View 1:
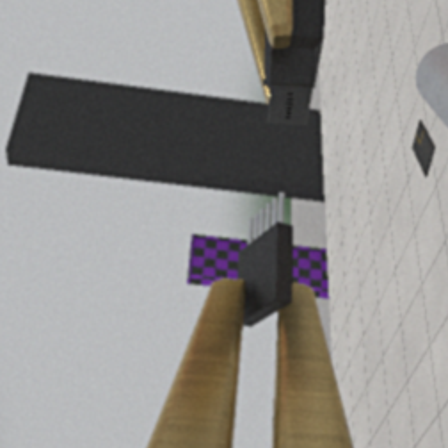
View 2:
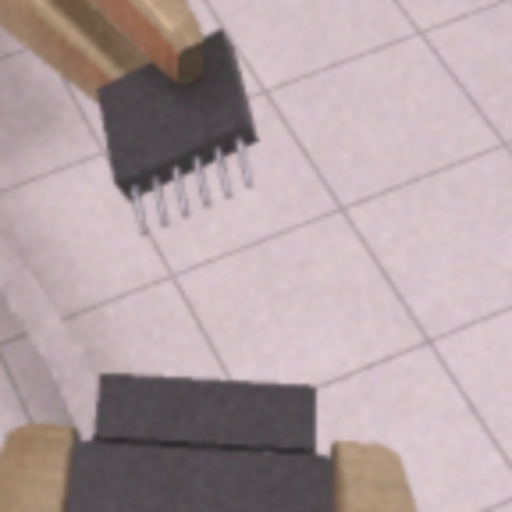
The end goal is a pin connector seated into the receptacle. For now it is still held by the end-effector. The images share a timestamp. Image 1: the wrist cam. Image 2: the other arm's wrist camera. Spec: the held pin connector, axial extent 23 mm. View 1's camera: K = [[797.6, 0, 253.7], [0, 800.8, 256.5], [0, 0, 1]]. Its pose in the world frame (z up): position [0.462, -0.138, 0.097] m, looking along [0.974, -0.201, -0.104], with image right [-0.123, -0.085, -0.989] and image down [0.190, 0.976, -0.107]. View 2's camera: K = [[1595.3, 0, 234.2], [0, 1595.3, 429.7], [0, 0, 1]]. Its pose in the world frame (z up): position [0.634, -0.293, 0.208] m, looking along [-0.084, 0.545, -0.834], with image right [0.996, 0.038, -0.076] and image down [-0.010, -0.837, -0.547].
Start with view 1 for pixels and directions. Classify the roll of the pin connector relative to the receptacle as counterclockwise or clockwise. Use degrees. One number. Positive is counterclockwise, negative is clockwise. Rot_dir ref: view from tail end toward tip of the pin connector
-27

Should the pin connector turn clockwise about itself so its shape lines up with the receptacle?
No

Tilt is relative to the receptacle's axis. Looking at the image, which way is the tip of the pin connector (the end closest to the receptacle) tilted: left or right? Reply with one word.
left

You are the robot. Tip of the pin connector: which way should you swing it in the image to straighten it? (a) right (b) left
a

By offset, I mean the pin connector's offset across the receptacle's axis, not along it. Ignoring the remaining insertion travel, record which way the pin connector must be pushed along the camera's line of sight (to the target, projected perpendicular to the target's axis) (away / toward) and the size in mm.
Away, 2 mm

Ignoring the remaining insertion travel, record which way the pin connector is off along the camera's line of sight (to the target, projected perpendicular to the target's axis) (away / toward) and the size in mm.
Toward, 2 mm

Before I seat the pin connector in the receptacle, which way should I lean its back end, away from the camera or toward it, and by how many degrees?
Away from the camera, by 12 degrees.

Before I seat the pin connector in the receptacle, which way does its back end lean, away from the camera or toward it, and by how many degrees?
Toward the camera, by 12 degrees.

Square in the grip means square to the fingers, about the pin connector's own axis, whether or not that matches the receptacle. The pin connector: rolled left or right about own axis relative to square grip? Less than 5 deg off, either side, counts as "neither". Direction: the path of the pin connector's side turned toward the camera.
Right

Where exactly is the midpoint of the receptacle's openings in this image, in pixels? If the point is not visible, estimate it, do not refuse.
(289, 106)

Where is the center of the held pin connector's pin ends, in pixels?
(265, 206)

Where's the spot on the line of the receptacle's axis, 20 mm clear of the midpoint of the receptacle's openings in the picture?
(284, 199)

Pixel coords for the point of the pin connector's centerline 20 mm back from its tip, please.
(263, 300)

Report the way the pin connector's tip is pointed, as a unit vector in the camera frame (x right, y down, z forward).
[0.03, -0.92, 0.40]

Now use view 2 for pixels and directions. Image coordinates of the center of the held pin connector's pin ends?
(196, 210)

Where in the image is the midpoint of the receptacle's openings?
(207, 401)

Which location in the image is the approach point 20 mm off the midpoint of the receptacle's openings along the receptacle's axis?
(216, 251)

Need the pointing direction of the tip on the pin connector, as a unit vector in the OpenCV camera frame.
[0.17, 0.80, -0.57]

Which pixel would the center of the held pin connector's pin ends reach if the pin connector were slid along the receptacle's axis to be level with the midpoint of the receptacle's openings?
(184, 378)

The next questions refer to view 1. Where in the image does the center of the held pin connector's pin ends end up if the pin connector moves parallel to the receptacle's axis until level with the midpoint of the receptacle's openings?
(271, 101)
